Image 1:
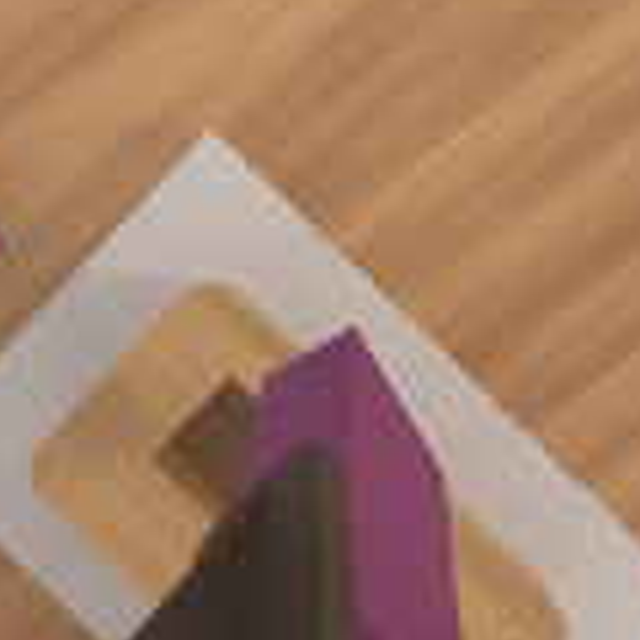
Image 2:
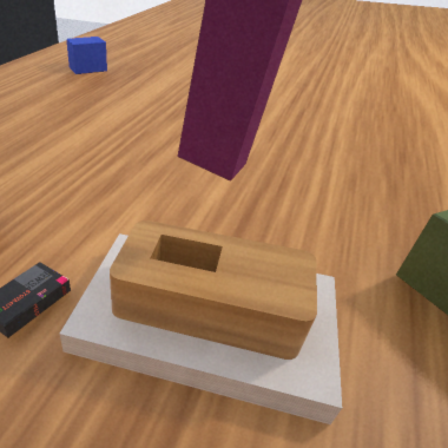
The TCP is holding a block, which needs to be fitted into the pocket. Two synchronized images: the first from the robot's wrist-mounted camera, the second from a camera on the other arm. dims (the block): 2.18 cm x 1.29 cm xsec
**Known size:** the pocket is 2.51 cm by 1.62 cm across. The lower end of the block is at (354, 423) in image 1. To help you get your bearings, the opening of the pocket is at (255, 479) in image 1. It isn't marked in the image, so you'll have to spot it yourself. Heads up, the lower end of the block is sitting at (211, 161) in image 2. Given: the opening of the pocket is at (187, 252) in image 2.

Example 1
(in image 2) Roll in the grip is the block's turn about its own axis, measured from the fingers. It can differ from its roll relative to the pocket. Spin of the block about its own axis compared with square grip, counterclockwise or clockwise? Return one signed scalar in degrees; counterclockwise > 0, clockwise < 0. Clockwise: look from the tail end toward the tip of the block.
-12.7

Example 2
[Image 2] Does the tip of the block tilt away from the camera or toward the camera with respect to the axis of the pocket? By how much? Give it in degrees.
Away, 8.1°

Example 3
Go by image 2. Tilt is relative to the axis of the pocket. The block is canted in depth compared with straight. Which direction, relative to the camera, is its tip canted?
Away from the camera

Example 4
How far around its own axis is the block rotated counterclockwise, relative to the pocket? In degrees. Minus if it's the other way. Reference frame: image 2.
-15.8

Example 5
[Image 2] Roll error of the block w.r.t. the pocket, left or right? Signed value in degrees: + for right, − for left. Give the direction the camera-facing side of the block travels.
-15.8

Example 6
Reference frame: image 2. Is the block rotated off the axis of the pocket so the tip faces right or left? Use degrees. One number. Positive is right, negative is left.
-5.6

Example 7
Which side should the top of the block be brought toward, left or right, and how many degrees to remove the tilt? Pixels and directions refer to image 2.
Left, 5.6°

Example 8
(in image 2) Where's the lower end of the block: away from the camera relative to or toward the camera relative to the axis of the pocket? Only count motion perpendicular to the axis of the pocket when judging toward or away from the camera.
Away
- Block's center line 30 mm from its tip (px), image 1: (352, 499)
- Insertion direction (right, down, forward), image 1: [0.00, -0.13, 0.99]
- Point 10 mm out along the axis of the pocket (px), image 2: (189, 231)
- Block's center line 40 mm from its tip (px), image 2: (242, 41)
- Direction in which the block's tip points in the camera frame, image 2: [-0.09, 0.61, 0.79]
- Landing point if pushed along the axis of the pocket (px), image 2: (202, 228)
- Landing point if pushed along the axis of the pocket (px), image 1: (355, 401)

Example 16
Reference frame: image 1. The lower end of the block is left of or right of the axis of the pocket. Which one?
Right
